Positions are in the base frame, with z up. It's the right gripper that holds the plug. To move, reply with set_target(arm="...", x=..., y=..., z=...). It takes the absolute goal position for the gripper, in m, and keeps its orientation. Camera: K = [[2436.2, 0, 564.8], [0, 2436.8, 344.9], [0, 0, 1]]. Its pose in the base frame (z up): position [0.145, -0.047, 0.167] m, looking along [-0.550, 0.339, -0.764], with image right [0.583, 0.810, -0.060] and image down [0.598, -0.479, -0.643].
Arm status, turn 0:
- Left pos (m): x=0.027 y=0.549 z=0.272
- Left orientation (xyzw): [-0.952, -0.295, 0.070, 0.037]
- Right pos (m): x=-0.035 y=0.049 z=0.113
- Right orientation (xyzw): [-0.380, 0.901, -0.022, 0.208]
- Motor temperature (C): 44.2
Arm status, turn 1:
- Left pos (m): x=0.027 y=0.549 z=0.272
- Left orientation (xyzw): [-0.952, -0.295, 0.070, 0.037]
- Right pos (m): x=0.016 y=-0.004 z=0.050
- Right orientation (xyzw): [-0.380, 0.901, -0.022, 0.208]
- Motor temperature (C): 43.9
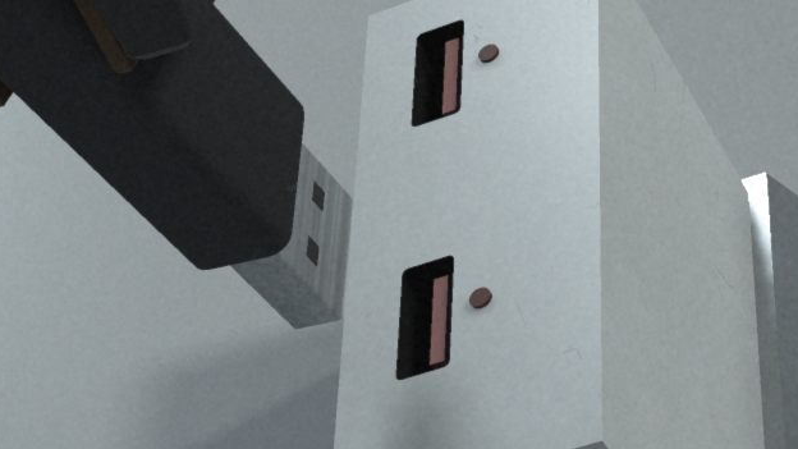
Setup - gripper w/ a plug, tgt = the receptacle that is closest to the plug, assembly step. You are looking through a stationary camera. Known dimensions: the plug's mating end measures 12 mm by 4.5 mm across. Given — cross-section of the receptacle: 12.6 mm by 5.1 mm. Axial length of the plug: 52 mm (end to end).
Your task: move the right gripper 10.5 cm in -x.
set_target(arm="right", x=-0.089, y=-0.004, z=0.050)
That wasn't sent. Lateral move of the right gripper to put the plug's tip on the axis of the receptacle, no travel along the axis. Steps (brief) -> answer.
Now at x=0.016 y=-0.004 z=0.050
Move by x=0.001 y=0.004 z=0.001
x: 0.016 + 0.001 = 0.017
y: -0.004 + 0.004 = 0.000
z: 0.050 + 0.001 = 0.051
So: set_target(arm="right", x=0.017, y=0.000, z=0.051)
